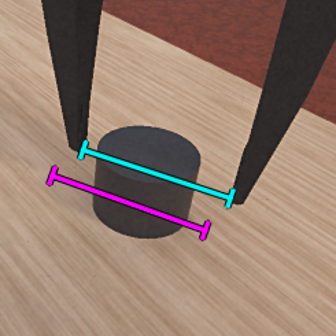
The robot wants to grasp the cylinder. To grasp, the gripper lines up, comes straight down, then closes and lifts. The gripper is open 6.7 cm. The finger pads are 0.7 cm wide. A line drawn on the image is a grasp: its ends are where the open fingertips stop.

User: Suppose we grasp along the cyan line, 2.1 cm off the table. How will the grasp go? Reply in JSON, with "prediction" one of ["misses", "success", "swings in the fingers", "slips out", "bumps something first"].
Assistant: {"prediction": "success"}
